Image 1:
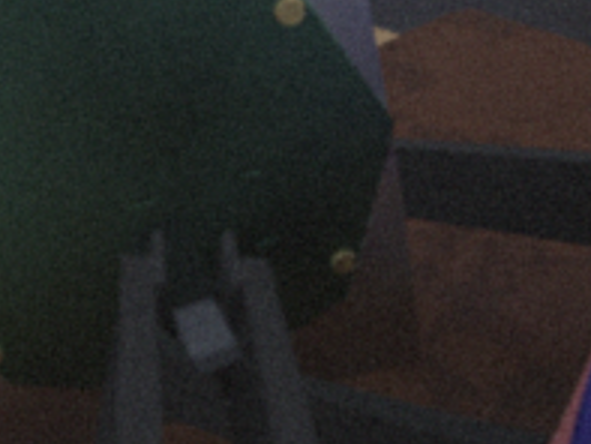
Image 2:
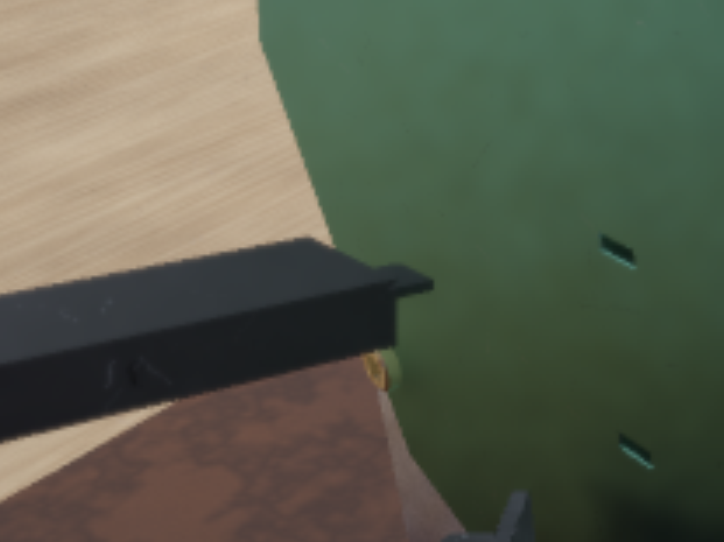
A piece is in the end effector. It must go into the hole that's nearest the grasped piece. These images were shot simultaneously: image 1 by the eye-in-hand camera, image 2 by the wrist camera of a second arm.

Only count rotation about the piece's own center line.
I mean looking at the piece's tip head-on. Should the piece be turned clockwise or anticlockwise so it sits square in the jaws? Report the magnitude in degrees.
19 degrees anticlockwise
